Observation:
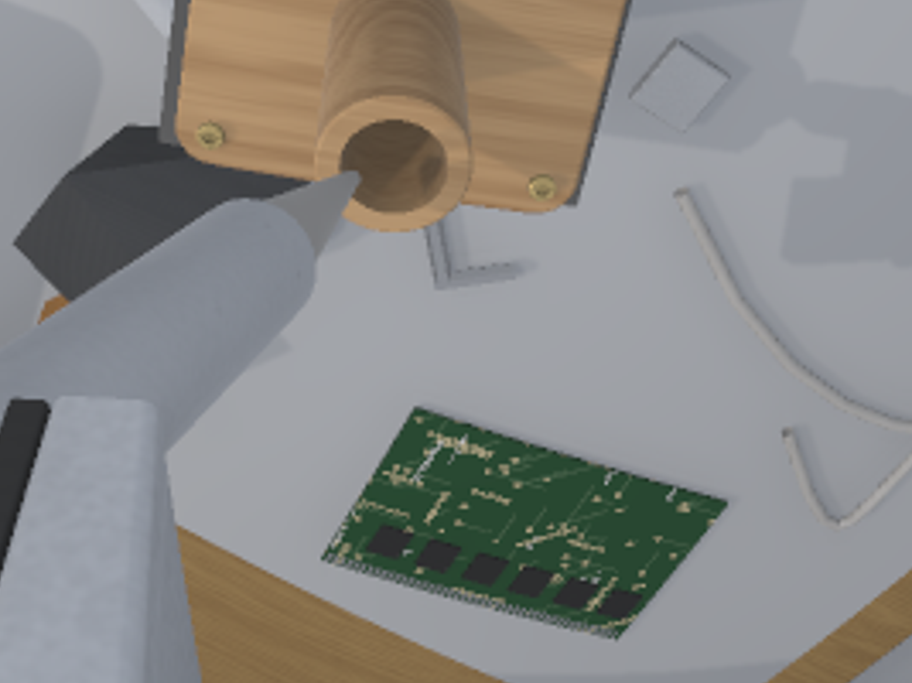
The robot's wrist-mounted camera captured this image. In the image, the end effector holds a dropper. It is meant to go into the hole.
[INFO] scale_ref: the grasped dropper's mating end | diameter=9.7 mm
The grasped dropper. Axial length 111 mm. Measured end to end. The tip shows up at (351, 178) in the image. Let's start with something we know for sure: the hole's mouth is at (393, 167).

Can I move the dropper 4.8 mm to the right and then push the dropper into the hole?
Not yet. Tilt the dropper's tail end 13 degrees to the right and 18 degrees further from the camera, pivoting on its tip. Then make that move, and slide it straight in.
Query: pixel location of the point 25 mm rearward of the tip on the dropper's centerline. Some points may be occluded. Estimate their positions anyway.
(289, 231)
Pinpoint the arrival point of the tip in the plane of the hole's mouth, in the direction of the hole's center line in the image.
(352, 164)
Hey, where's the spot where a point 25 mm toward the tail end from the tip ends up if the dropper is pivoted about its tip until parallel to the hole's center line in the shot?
(344, 306)
